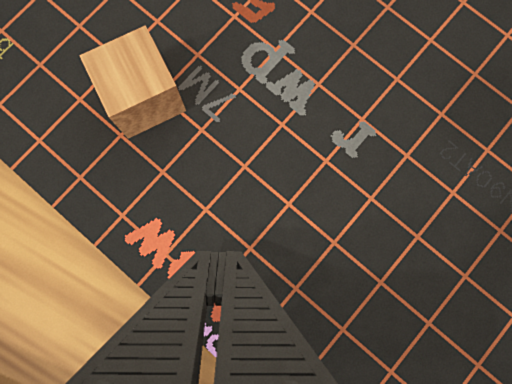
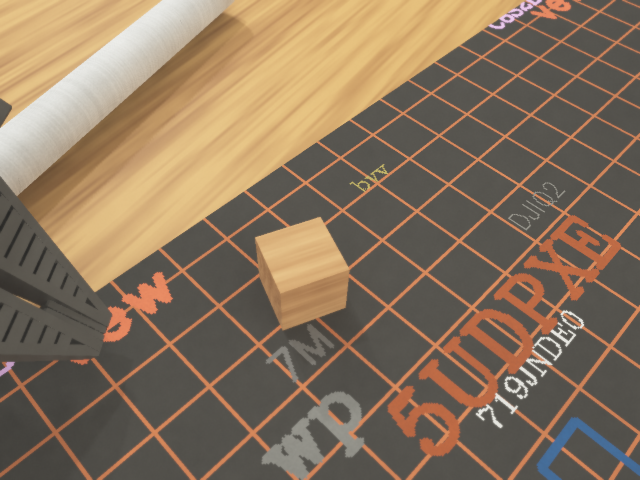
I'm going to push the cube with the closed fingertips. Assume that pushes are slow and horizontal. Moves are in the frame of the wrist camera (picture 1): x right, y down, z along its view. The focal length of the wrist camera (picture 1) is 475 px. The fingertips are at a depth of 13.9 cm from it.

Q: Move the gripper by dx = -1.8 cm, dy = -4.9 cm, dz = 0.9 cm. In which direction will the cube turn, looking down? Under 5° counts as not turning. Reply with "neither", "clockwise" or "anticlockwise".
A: anticlockwise

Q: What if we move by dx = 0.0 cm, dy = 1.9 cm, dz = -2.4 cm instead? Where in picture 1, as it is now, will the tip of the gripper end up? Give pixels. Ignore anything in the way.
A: (211, 349)
